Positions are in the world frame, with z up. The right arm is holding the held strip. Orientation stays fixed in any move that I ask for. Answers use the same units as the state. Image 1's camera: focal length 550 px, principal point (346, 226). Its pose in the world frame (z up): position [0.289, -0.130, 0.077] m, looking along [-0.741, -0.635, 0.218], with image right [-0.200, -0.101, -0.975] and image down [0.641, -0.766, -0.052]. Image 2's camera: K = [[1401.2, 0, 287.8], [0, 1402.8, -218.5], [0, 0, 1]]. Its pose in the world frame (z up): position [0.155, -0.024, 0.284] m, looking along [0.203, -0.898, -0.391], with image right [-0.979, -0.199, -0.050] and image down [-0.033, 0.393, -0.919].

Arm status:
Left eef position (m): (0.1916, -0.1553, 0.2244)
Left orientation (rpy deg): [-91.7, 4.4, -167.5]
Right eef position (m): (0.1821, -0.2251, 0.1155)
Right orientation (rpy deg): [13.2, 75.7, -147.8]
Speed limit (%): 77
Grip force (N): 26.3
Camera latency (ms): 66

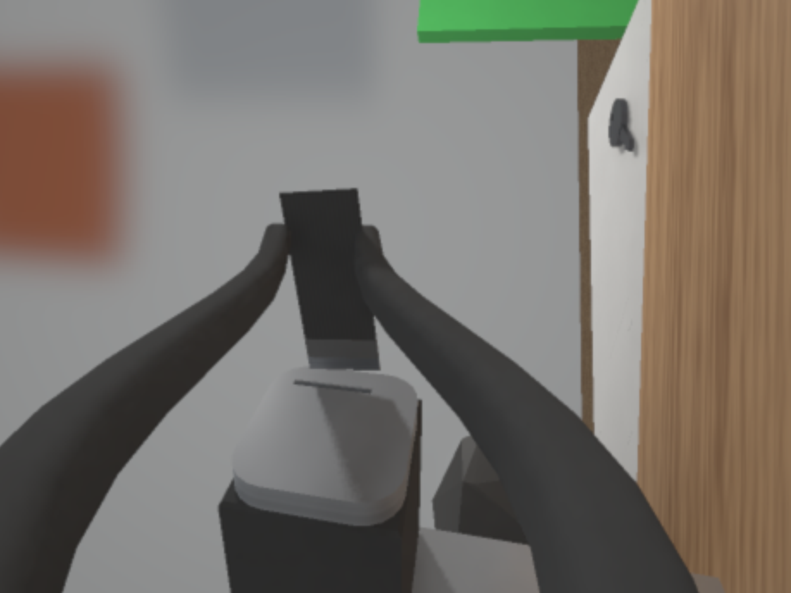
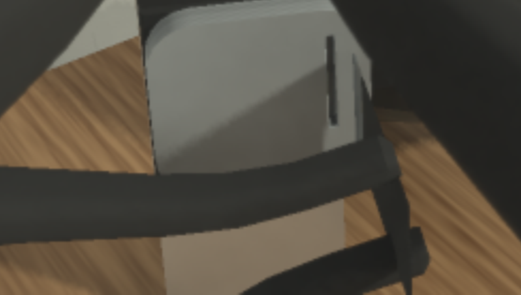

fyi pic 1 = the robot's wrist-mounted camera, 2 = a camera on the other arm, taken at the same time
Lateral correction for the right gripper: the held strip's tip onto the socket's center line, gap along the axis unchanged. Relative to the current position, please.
(0.0041, 0.0014, 0.0027)
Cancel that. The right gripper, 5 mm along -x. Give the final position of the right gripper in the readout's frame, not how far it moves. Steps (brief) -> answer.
Now at (0.1821, -0.2251, 0.1155)
Move by (-0.0050, 0.0000, 0.0000)
x: 0.1821 - 0.0050 = 0.1771
y: -0.2251 + 0.0000 = -0.2251
z: 0.1155 + 0.0000 = 0.1155
Final answer: (0.1771, -0.2251, 0.1155)
